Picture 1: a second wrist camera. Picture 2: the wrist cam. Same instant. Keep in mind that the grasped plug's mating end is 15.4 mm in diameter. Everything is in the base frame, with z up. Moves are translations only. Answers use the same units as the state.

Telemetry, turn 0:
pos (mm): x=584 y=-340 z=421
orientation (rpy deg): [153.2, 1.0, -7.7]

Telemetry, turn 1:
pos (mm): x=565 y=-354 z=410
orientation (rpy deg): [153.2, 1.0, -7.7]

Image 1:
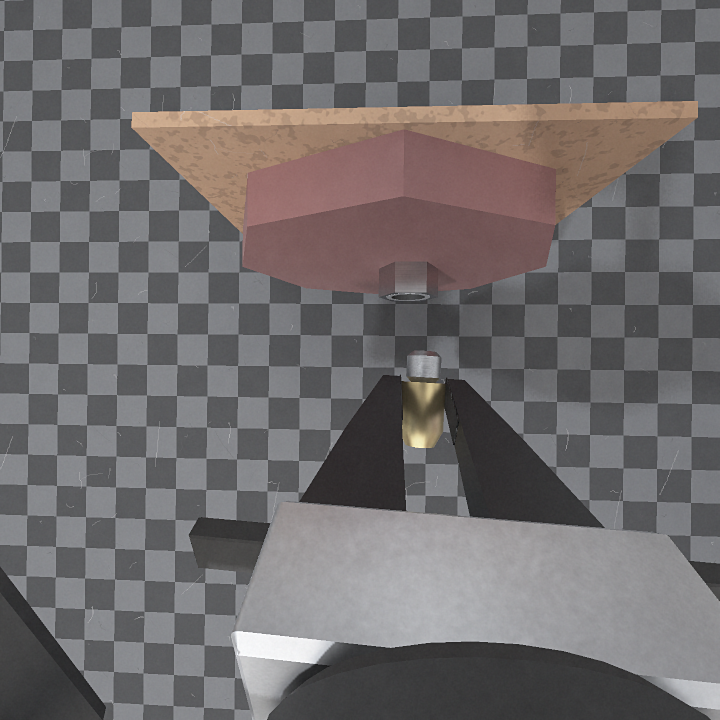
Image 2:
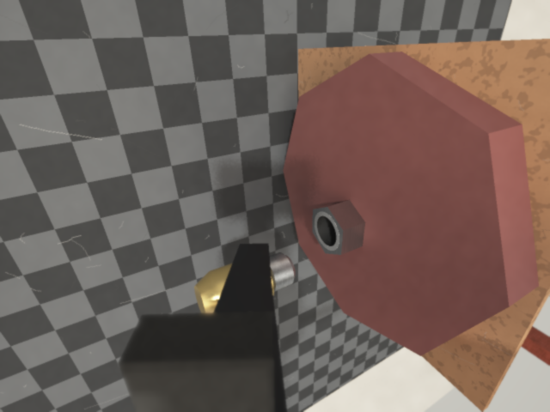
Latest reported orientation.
[153.2, 1.0, -7.7]
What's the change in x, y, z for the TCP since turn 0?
x=-19 y=-14 z=-11
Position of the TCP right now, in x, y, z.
x=565 y=-354 z=410
